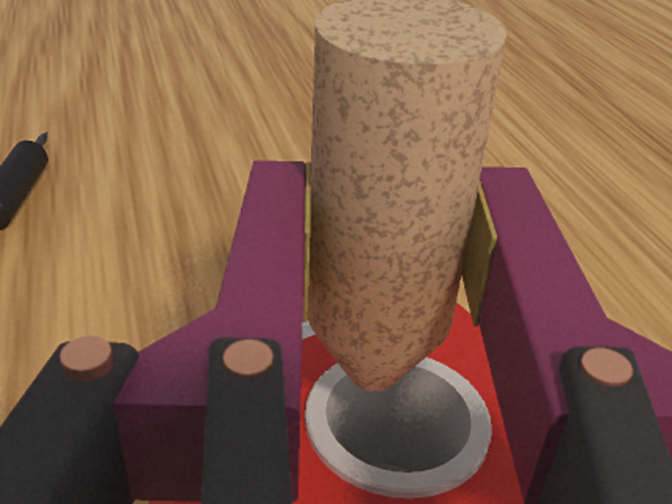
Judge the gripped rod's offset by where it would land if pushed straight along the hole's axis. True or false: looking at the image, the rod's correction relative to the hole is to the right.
True
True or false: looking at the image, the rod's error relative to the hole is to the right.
False
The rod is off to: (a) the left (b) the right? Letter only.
a
